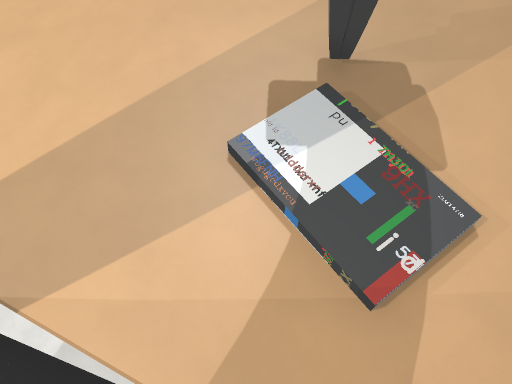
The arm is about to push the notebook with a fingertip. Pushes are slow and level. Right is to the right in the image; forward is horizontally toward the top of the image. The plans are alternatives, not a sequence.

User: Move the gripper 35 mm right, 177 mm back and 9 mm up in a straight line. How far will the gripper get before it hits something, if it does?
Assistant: About 55 mm

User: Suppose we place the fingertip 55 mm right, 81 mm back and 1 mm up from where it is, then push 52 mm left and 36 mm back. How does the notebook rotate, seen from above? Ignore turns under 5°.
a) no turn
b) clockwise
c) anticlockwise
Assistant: a

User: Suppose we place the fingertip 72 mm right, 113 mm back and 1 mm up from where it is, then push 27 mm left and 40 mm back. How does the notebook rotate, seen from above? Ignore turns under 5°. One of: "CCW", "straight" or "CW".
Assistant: CW

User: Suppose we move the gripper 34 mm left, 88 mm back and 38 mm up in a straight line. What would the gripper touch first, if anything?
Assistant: Nothing

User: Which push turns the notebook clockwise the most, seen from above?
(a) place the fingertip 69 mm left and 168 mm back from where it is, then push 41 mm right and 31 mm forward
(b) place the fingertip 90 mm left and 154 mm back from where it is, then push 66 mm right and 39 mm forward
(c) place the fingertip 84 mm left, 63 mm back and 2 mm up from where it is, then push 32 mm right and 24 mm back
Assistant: (b)

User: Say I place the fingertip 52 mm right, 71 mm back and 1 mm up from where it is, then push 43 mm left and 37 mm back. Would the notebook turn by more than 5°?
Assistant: No.

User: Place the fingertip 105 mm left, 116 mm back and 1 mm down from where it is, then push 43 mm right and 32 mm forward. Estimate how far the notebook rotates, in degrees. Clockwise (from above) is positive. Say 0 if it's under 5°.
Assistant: 18

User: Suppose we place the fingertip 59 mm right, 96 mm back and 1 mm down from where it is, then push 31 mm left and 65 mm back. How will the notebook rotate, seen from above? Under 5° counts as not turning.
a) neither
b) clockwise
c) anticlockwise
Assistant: b

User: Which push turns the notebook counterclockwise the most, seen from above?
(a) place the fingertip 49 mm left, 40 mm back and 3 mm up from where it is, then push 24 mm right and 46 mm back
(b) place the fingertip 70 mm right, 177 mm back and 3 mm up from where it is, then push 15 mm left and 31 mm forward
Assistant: (b)

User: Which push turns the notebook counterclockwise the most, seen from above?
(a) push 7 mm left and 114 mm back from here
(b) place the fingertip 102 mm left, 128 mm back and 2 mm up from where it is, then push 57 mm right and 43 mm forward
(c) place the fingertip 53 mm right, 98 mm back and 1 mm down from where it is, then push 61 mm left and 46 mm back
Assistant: (a)
